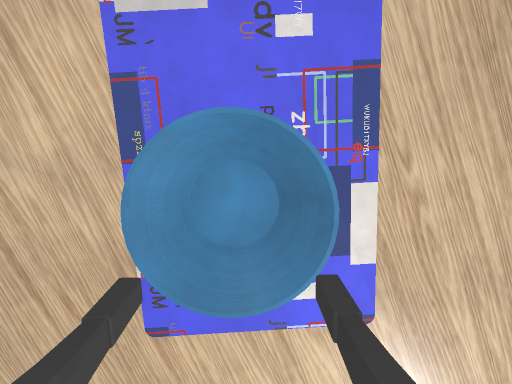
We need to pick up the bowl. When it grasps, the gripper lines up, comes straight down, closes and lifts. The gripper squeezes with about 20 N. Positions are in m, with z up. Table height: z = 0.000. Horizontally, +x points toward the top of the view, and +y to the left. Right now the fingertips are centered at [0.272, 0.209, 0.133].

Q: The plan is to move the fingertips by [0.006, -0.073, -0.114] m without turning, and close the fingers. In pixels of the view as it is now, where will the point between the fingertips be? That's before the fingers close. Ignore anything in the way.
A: [325, 211]

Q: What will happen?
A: It swings in the fingers, since they grip too far from its center of mass.
